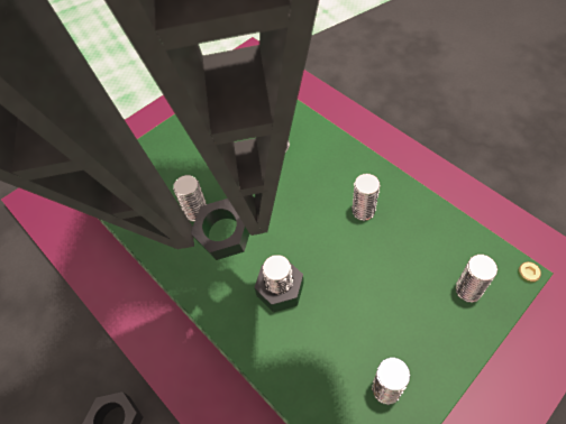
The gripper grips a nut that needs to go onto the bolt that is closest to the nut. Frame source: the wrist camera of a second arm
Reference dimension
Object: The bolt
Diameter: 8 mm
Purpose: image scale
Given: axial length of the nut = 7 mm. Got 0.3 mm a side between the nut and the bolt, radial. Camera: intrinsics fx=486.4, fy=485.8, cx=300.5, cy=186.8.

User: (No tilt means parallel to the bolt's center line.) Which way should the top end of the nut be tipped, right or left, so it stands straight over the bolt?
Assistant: It should be tipped right.
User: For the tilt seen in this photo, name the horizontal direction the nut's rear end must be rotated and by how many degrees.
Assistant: Right, 5°
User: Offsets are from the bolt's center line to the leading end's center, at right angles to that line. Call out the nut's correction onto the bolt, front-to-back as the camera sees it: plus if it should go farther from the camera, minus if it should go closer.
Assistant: -7.0 mm
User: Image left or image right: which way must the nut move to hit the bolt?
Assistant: Image right
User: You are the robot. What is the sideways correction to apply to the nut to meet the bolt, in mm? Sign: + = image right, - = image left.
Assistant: +11.1 mm
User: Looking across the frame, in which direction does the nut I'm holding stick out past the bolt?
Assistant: To the left.
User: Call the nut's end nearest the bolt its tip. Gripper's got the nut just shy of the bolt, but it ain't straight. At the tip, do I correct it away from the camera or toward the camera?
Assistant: Toward
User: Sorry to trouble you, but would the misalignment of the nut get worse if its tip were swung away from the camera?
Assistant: Yes
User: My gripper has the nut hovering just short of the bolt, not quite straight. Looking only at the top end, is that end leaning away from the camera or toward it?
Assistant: Toward the camera.
